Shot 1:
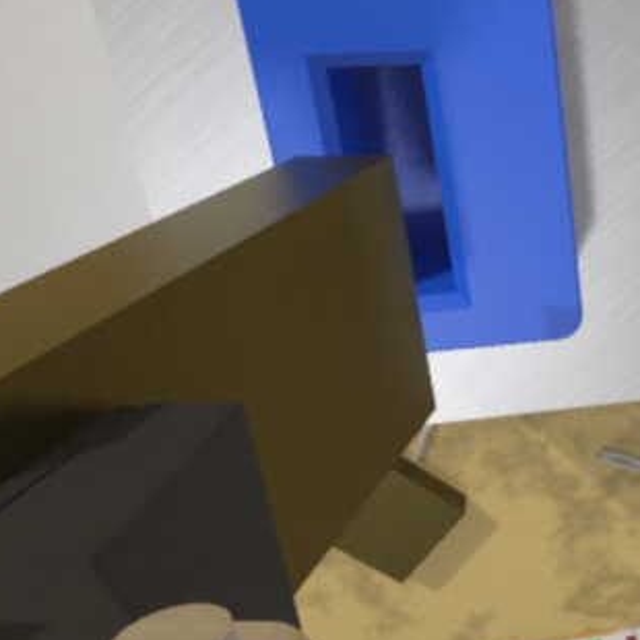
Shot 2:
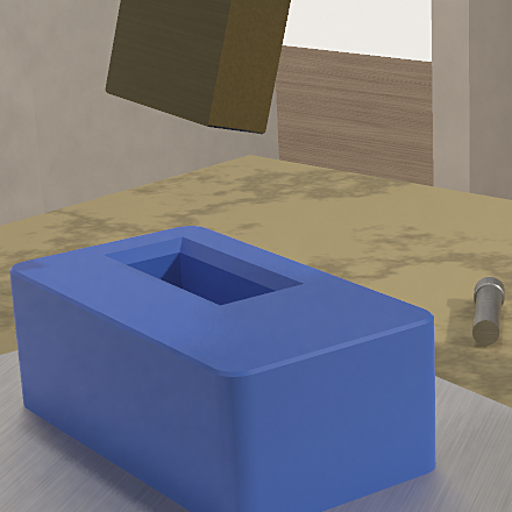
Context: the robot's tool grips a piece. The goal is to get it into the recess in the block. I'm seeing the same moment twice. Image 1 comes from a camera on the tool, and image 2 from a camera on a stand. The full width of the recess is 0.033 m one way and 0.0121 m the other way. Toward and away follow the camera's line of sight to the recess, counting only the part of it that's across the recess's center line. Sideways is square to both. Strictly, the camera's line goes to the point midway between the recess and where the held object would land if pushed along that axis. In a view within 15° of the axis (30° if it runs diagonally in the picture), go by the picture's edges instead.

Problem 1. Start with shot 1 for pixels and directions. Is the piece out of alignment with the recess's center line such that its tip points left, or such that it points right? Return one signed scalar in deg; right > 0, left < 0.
+15

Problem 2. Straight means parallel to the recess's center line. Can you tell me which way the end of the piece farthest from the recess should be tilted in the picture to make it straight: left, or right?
Right

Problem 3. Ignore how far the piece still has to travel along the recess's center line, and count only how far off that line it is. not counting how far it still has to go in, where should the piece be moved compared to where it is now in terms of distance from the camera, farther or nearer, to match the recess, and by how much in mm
nearer, 5.6 mm

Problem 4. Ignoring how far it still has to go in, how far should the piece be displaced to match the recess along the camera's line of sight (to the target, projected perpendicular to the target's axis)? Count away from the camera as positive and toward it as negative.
-5.6 mm

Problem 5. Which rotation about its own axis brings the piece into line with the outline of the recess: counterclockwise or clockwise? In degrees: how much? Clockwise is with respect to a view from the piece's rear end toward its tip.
1° clockwise
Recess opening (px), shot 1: (394, 190)
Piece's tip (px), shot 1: (371, 288)
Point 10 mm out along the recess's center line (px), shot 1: (388, 209)
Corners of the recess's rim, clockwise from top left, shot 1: (323, 69), (420, 66), (456, 297), (369, 304)
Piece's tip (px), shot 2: (182, 113)
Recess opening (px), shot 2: (200, 268)
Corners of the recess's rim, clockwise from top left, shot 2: (119, 255), (178, 241), (286, 283), (224, 299)
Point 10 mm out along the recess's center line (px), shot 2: (196, 210)
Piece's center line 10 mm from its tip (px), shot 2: (193, 52)
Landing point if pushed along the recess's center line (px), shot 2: (191, 259)
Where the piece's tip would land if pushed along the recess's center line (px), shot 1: (387, 228)

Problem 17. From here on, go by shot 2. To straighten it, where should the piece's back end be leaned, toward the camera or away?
It should be leaned toward the camera.

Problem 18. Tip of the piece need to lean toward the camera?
No
